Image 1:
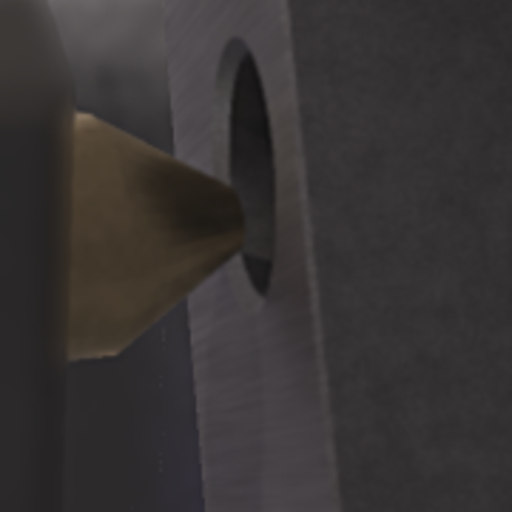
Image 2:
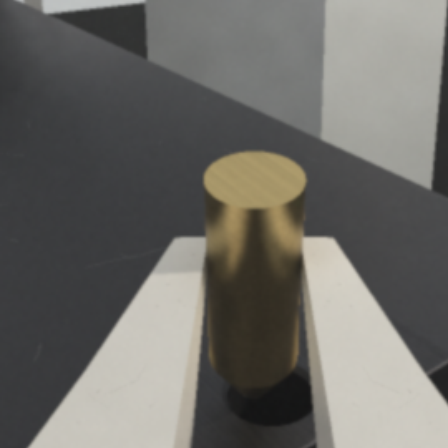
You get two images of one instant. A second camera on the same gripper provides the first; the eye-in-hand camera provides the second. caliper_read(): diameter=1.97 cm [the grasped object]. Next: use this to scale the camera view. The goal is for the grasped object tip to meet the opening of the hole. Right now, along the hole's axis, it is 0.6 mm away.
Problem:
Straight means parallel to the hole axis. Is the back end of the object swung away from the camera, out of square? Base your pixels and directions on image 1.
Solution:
No

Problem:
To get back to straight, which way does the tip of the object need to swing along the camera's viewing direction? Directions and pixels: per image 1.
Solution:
Toward the camera

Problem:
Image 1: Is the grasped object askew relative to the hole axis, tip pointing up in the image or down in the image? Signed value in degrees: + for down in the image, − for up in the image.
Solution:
-4

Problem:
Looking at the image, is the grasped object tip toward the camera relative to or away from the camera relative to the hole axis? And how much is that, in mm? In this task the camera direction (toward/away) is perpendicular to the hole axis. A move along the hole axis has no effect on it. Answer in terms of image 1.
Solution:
Away, 1.8 mm

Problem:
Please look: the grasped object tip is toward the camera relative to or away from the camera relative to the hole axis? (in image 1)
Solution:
Away

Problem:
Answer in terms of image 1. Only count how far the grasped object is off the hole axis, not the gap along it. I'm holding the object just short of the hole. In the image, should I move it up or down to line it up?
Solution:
up

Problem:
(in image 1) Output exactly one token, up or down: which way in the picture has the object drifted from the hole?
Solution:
down
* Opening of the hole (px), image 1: (241, 173)
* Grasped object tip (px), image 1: (231, 218)
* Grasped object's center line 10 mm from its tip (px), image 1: (116, 230)
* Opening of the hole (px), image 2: (270, 391)
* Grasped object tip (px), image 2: (253, 389)
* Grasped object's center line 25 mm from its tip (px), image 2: (253, 307)
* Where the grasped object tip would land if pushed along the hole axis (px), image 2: (253, 391)
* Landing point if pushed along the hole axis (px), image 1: (239, 218)

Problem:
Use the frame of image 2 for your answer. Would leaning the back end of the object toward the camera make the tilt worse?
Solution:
Yes

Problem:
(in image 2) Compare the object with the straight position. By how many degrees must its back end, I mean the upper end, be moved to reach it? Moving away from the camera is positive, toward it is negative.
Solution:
+10°
